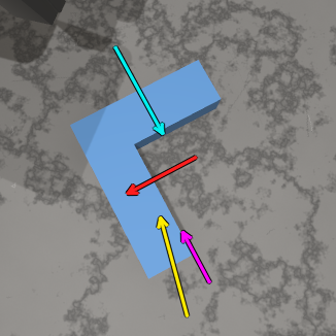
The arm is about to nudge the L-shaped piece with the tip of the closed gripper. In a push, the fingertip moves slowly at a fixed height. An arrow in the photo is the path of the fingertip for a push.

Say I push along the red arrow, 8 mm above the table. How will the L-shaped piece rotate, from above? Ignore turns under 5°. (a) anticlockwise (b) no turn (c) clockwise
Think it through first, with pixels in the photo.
The push goes from (195, 157) to (128, 193).
In the photo, it goes mostly left.
The center of mass is at (144, 158).
The push's line passes below the center of mass.
Pushing left, below the center of mass, turns it clockwise.
Answer: c
